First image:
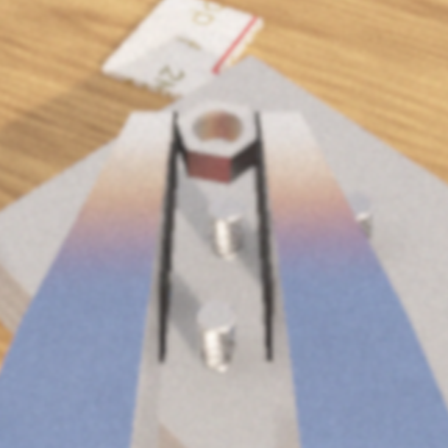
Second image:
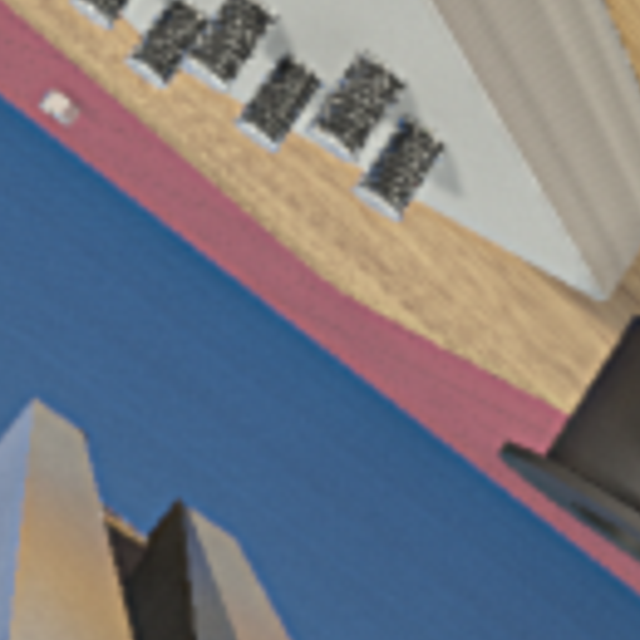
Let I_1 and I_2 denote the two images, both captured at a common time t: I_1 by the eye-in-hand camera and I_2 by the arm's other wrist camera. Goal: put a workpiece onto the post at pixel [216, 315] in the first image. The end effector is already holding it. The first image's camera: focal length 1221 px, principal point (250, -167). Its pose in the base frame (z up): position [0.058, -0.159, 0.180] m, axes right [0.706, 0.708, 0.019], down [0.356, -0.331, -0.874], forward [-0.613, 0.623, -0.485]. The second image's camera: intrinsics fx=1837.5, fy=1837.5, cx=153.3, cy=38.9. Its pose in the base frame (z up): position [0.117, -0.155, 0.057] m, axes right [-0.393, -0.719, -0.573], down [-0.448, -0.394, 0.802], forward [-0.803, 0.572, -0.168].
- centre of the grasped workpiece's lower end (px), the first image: (217, 157)
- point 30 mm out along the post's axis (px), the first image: (217, 168)
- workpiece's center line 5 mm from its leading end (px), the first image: (218, 128)
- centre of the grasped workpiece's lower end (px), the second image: (106, 509)
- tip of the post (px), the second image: (329, 146)
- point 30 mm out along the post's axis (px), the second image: (147, 412)
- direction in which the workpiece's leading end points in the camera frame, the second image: [0.58, -0.80, 0.15]
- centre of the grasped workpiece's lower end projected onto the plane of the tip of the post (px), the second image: (353, 147)
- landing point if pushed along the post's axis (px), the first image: (216, 354)
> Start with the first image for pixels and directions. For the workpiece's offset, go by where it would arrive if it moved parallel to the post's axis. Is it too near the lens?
Yes
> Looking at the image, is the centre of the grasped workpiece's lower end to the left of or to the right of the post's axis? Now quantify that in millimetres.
0 mm
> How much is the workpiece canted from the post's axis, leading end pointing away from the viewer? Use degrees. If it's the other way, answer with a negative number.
-0.8
